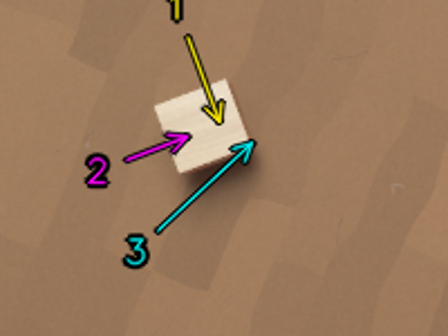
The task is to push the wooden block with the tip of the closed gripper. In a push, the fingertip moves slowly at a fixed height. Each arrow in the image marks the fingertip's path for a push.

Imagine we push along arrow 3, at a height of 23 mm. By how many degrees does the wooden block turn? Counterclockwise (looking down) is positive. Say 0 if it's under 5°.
18
